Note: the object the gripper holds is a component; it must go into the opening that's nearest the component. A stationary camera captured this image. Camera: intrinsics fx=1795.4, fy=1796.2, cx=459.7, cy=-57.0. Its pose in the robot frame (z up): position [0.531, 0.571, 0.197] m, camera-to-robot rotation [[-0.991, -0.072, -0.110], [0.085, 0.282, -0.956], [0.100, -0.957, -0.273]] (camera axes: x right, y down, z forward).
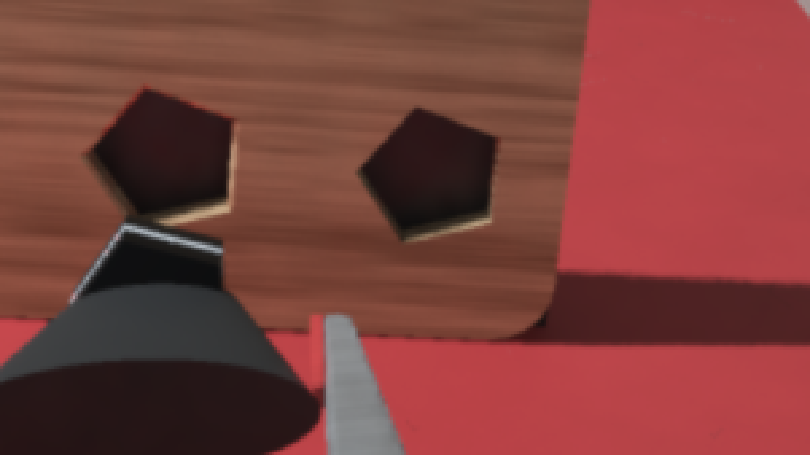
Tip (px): (158, 283)
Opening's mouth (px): (165, 161)
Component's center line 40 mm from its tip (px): (137, 398)
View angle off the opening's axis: 24 degrees
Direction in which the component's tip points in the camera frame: [-0.08, -0.28, 0.96]
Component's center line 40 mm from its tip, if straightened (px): (139, 400)
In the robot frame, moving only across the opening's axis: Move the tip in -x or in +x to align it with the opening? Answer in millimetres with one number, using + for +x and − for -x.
+3.1
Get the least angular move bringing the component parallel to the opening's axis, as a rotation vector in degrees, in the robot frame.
[0, 0, 0]
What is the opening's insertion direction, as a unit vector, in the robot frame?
[0.00, -1.00, 0.00]
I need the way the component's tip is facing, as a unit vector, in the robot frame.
[0.00, -1.00, 0.00]
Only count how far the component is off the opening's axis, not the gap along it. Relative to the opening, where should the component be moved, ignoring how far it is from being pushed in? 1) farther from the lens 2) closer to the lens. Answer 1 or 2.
1
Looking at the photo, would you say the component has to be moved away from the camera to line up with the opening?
Yes
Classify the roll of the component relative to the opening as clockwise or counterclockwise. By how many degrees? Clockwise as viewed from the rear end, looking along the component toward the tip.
Counterclockwise, 6 degrees
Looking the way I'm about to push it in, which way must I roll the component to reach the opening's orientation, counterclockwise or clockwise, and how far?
Clockwise, 6°.
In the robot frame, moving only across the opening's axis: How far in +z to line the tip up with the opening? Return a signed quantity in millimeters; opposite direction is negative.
-5.5
